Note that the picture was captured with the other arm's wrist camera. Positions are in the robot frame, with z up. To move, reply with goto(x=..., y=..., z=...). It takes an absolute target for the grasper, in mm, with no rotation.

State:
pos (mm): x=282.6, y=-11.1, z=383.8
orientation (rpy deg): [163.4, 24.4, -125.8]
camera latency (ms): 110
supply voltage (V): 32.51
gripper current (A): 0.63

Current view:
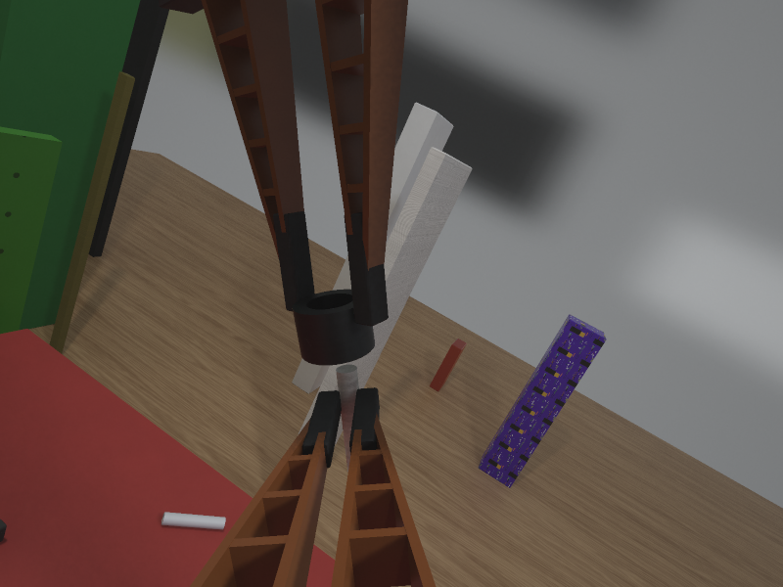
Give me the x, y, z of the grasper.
x=282.6, y=-11.1, z=383.8

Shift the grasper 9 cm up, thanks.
goto(x=282.6, y=-11.1, z=473.8)
